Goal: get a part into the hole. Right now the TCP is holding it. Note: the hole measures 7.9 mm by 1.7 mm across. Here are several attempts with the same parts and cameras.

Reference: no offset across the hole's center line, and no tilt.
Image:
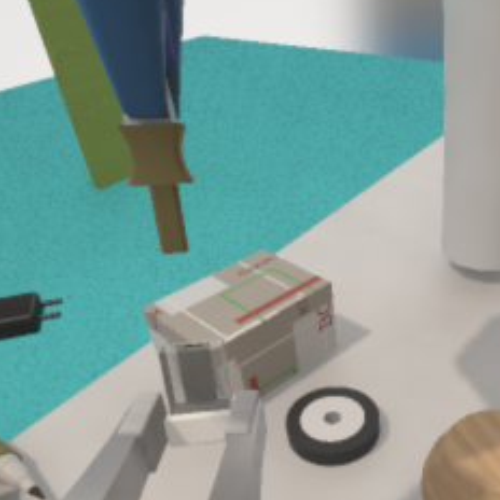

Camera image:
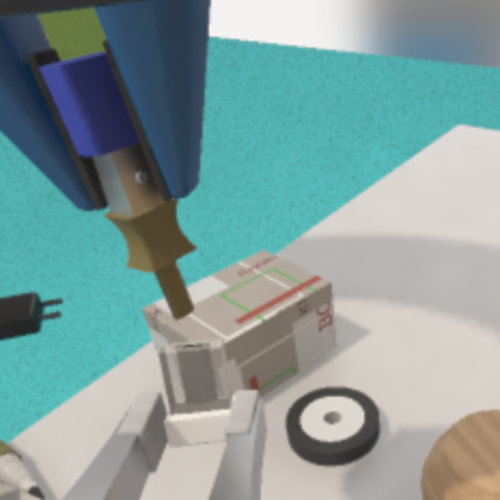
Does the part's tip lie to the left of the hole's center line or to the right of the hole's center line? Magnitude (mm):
0.0 mm
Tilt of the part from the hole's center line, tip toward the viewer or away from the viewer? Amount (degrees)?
away, 12°
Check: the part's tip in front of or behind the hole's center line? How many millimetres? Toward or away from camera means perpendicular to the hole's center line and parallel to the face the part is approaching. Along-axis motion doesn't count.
behind, 0.1 mm

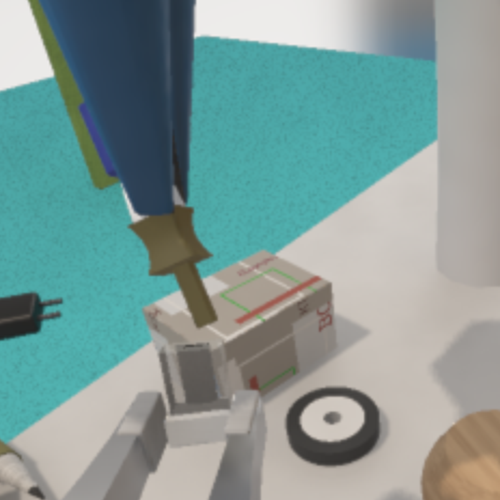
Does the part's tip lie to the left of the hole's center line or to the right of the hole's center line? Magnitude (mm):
right, 4.2 mm
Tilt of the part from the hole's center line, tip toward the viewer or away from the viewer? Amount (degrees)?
toward, 18°
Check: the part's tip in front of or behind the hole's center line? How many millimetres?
in front, 2.2 mm

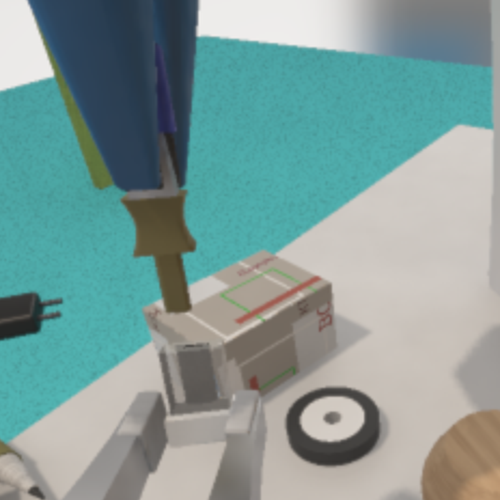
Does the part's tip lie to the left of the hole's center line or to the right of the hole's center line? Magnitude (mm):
left, 1.5 mm
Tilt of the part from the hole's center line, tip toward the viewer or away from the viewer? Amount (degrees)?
away, 5°
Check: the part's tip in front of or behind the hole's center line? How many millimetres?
in front, 0.2 mm

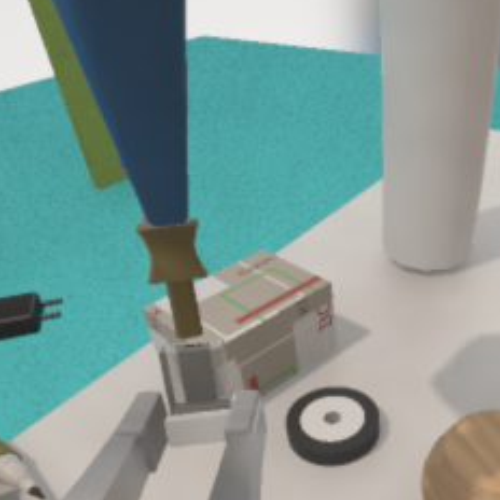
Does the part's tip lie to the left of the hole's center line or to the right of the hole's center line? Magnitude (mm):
right, 0.1 mm
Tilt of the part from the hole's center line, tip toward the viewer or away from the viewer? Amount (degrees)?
away, 3°
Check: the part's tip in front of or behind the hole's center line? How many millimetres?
in front, 0.2 mm
